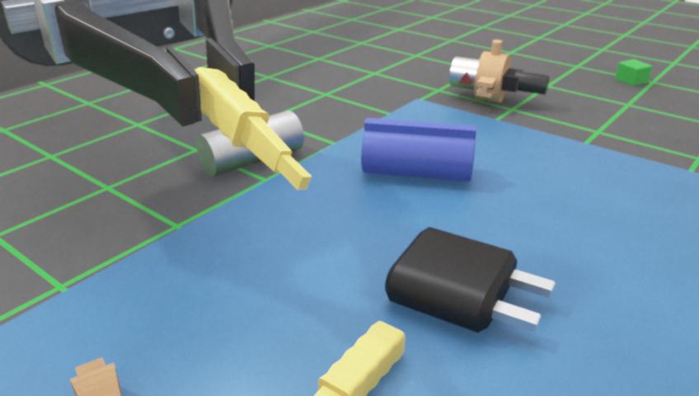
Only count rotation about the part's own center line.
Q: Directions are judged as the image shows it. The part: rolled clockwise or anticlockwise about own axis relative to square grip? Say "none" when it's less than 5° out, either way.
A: clockwise
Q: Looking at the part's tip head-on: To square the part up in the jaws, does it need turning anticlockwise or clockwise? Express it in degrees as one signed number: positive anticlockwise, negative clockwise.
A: 20
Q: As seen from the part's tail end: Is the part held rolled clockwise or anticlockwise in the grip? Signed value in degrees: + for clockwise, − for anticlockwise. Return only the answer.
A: -20
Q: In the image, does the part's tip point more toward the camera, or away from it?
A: toward
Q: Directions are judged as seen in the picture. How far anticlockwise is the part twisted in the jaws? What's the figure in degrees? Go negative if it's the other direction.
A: -20
